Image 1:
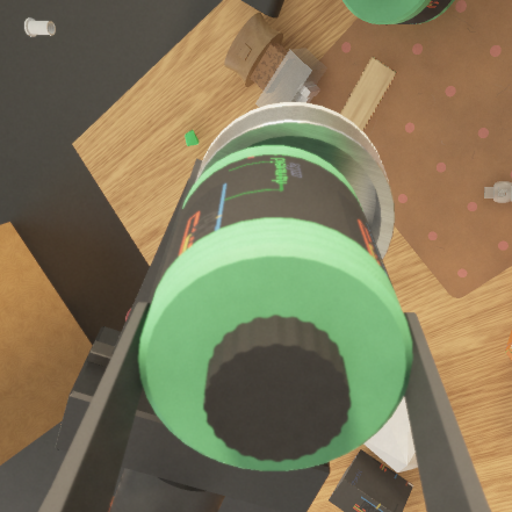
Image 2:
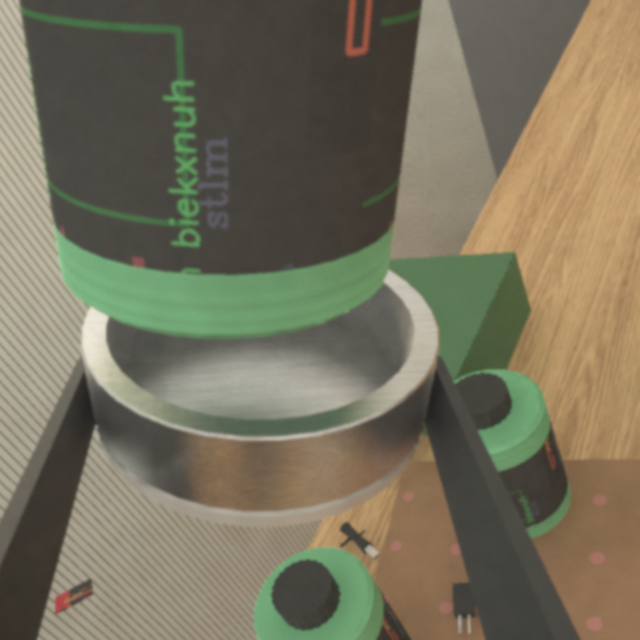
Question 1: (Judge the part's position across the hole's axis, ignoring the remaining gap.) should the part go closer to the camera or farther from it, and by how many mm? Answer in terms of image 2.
farther from the camera, 0.7 mm
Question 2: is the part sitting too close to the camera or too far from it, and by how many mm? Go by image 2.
too close to the camera, 0.7 mm
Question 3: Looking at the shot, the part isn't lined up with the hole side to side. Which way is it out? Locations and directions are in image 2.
Left
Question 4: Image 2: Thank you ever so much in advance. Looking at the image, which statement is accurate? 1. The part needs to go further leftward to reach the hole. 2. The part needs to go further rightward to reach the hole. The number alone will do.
2
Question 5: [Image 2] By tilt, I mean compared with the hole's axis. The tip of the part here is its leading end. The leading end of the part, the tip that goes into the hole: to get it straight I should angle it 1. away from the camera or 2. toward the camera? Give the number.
1
